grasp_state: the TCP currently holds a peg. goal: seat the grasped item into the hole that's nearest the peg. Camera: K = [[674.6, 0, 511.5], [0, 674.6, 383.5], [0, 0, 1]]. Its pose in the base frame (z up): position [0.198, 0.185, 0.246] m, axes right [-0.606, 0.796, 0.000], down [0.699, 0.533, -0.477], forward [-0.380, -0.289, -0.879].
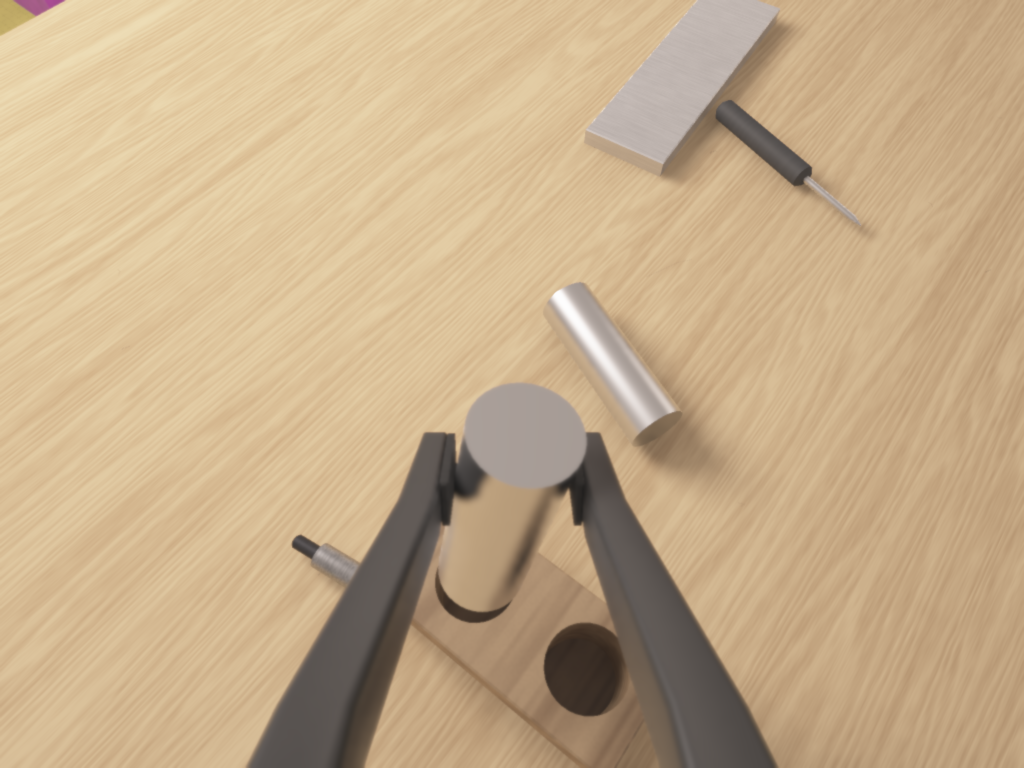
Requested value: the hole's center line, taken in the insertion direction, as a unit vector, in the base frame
[0.00, 0.00, -1.00]

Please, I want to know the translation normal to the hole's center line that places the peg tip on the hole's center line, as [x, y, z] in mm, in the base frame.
[-1.3, -4.8, 0.0]

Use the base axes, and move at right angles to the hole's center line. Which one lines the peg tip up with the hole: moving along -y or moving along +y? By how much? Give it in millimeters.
-y, 5 mm

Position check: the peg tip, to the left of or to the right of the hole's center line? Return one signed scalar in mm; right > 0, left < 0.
3

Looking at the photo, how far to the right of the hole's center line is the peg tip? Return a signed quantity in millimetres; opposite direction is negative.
3

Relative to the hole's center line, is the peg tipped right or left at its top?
Right

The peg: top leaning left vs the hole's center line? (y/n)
No

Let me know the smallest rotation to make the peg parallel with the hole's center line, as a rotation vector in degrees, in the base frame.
[3, 12, 0]

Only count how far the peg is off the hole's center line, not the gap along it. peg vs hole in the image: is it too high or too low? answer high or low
low

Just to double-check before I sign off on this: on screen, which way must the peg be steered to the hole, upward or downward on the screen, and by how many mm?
Upward, 4 mm

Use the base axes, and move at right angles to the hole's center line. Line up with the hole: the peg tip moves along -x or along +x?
-x

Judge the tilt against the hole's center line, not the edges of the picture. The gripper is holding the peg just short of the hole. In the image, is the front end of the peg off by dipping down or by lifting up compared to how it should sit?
down

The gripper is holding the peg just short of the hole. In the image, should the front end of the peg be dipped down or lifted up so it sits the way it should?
up
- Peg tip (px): [481, 568]
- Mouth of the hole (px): [476, 580]
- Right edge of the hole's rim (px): [517, 580]
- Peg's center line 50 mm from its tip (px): [511, 478]
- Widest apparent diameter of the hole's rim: 84 px
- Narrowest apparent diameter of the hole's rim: 81 px
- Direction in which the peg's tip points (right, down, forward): [-0.16, 0.58, 0.80]
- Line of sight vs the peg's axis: 22°
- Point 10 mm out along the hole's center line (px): [474, 572]

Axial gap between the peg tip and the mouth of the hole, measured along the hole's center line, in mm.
Unclear when looking along the axis: roughly 18 to 41 mm. A side view would help.
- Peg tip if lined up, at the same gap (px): [470, 553]
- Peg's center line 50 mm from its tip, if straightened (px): [471, 508]
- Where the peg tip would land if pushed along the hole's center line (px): [485, 593]
